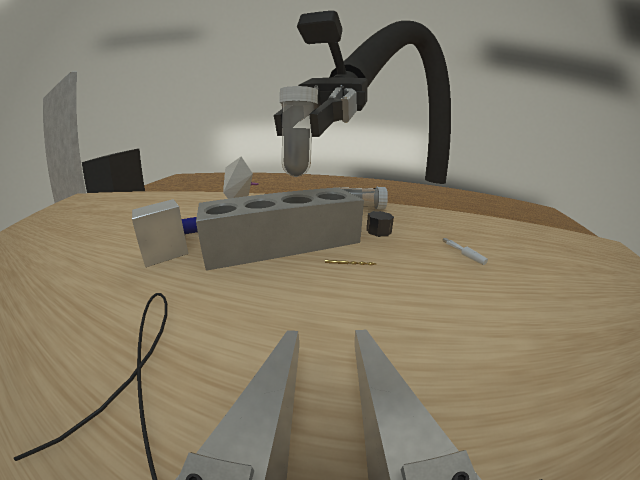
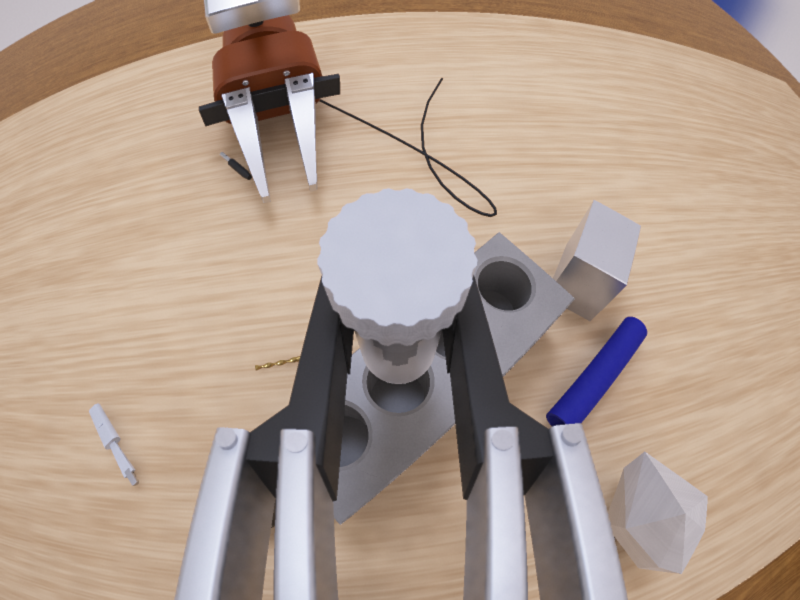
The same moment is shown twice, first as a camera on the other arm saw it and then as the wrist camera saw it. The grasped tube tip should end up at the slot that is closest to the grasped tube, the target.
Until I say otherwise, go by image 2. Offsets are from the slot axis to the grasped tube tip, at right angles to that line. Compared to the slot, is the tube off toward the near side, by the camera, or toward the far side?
Toward the far side, 4.0 mm.
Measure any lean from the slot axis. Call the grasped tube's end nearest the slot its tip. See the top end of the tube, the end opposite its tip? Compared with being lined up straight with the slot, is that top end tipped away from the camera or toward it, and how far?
Toward the camera, 2.2 degrees.
